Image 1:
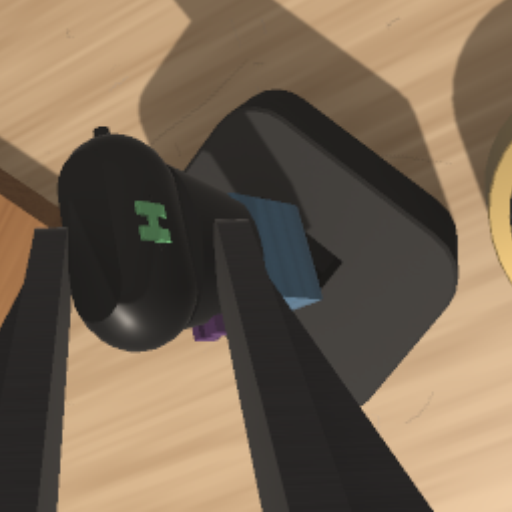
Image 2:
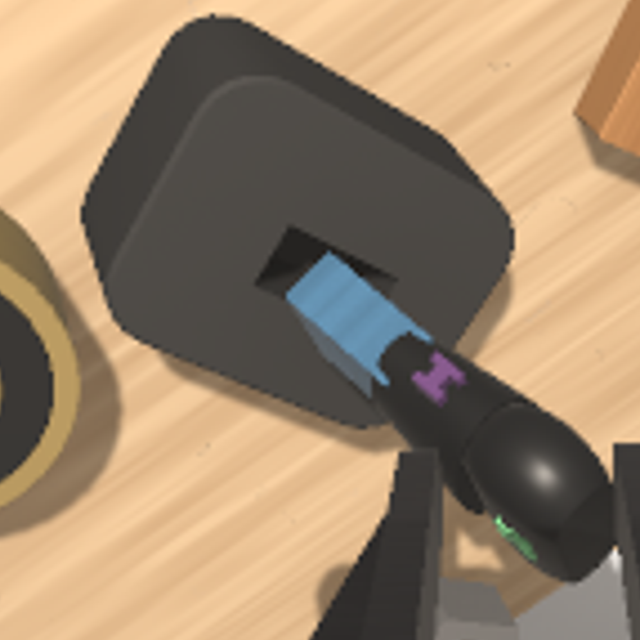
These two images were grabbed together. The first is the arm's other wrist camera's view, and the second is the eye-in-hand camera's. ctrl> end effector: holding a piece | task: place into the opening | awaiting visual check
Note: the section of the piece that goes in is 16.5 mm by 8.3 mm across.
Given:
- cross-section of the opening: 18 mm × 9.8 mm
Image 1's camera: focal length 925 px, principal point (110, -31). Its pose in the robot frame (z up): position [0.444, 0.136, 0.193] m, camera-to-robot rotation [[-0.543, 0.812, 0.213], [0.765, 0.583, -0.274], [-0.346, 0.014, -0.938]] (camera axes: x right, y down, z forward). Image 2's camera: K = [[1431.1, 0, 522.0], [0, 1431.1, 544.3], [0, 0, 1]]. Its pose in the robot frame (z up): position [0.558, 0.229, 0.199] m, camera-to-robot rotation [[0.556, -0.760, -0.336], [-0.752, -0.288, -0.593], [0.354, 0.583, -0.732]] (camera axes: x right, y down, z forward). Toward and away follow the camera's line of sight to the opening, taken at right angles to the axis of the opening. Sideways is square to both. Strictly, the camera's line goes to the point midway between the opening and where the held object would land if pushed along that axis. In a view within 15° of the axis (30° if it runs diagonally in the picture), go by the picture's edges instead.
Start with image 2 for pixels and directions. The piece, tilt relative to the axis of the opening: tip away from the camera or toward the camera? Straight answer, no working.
Toward
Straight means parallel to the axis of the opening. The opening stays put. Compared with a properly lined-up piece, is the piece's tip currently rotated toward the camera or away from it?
The tip is rotated 27° toward the camera.
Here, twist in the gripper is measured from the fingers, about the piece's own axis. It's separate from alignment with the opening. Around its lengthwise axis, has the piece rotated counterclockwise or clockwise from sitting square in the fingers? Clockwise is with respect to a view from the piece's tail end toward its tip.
Counterclockwise
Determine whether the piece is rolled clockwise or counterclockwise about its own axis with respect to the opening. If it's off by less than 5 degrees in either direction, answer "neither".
Clockwise
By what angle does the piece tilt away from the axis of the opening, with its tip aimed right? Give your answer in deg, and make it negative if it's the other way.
-17
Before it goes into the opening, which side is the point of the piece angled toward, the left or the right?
It's angled toward the left.
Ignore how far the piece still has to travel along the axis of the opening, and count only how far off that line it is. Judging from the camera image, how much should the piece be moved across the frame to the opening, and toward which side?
1.8 mm toward the right
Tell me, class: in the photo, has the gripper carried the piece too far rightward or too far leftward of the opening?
It has carried it too far leftward.
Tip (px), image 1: (291, 259)
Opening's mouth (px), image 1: (285, 249)
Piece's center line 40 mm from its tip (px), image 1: (134, 238)
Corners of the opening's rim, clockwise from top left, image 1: (261, 196), (343, 262), (310, 302), (231, 236)
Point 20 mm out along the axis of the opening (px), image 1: (265, 285)
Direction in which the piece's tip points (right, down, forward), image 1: [0.71, 0.28, 0.65]
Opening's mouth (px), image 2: (327, 282)
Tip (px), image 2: (323, 302)
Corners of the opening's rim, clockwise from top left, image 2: (289, 224), (398, 278), (362, 335), (253, 285)
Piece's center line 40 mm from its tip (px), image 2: (535, 487)
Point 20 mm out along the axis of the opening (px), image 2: (367, 352)
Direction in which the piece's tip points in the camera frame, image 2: [-0.71, -0.63, 0.32]
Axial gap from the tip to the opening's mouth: 5.4 mm
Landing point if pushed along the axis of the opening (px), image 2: (313, 284)
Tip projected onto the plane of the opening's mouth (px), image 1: (296, 249)
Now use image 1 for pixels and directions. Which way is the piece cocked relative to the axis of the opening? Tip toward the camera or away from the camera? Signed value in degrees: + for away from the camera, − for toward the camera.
+4
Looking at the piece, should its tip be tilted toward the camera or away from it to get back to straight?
toward
